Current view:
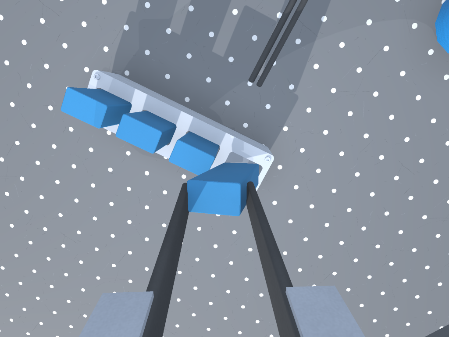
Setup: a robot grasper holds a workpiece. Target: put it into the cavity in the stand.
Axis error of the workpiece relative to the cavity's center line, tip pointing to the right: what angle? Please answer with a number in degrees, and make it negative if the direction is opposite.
11

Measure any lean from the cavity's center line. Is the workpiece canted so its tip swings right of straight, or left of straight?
Right

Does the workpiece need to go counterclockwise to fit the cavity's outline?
No

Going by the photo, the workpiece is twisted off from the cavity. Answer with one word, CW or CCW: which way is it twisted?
CCW

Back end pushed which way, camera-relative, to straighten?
Away from the camera.

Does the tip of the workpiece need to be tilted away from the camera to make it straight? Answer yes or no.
no
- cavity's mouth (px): (242, 168)
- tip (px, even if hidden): (240, 173)
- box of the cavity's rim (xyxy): [220, 150, 263, 186]
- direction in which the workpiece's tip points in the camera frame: [0.25, -0.14, 0.96]
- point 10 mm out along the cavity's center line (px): (242, 171)

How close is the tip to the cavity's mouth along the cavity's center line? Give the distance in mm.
Can't tell exactly from this far: about 0 to 21 mm. A closer look would settle it.
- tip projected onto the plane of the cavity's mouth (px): (240, 169)
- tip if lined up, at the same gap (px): (242, 173)
